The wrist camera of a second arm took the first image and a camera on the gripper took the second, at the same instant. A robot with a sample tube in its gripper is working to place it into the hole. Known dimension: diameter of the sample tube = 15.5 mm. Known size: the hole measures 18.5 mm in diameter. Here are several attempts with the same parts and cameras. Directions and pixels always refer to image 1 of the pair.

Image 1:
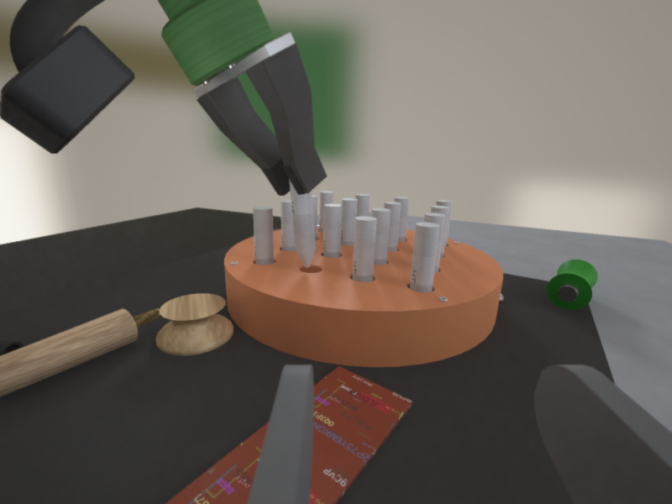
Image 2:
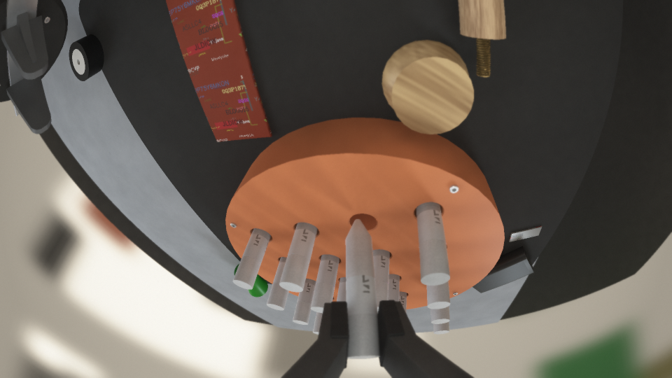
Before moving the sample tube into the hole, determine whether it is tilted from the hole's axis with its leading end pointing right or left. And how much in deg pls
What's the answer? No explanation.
right, 5 degrees
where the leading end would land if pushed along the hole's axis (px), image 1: [307, 271]
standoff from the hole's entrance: 4.2 mm

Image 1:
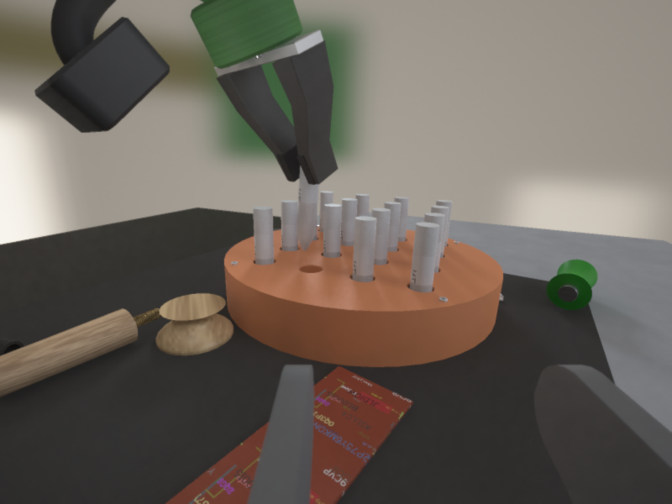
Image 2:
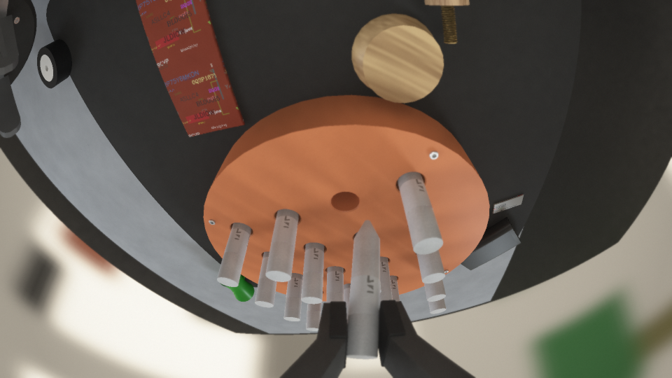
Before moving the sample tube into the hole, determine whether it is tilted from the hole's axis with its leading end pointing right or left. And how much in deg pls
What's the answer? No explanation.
left, 4 degrees
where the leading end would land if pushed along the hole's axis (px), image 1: [304, 263]
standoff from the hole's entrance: 11.6 mm

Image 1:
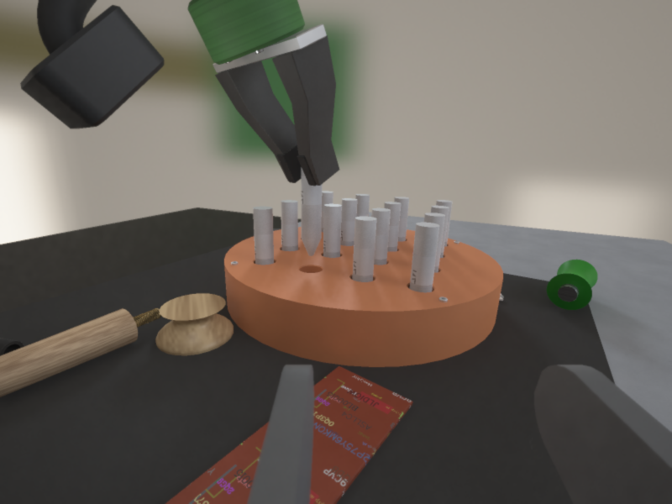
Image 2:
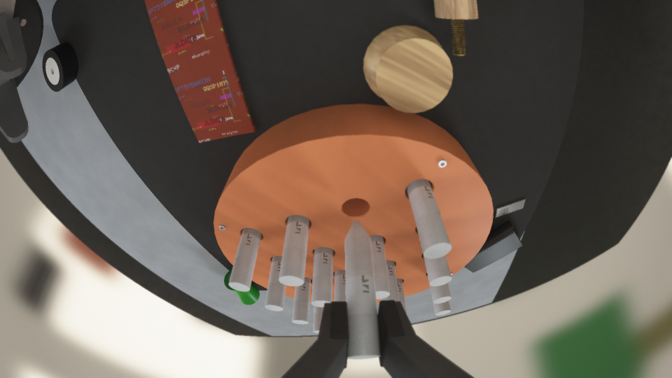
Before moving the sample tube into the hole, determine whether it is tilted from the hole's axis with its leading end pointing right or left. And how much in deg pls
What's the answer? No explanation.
0 degrees
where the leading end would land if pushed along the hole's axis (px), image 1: [310, 268]
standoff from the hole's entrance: 11.3 mm
